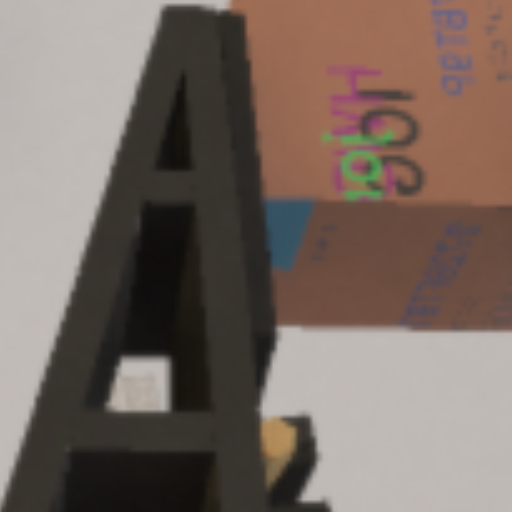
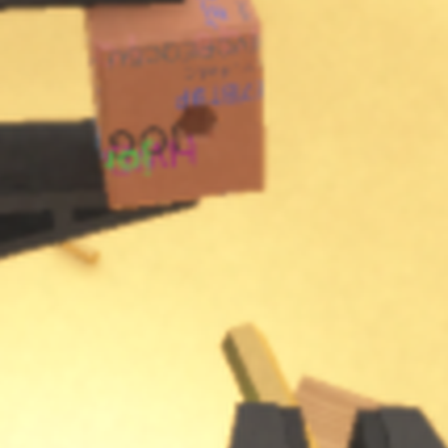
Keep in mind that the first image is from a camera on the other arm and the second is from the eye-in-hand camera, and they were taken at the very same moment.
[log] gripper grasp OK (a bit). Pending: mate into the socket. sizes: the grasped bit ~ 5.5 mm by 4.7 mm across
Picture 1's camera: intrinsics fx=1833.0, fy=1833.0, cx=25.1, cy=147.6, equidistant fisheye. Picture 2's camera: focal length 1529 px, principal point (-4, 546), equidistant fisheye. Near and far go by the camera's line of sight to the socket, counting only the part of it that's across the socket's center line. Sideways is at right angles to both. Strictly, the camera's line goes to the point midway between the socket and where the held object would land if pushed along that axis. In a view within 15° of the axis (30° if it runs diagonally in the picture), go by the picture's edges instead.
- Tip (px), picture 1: (274, 437)
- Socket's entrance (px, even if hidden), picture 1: (355, 205)
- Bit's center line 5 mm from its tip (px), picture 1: (267, 449)
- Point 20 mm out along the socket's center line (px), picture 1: (316, 305)
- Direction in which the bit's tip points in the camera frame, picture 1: [0.04, -0.43, -0.90]
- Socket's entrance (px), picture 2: (197, 122)
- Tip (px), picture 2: (241, 338)
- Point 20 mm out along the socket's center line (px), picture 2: (221, 200)
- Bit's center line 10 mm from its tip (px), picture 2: (266, 393)
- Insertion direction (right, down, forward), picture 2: [-0.05, -0.72, 0.69]
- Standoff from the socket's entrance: 48.8 mm
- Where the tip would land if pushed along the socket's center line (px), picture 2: (181, 122)
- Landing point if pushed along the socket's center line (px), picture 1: (360, 227)

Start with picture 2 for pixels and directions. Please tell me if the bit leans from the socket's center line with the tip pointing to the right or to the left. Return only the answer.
Left

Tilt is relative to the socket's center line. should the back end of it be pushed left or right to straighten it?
left

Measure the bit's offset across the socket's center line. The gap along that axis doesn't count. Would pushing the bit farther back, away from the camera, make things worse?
No

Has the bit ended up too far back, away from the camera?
No

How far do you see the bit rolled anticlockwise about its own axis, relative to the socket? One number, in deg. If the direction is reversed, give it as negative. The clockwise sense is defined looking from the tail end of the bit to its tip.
5
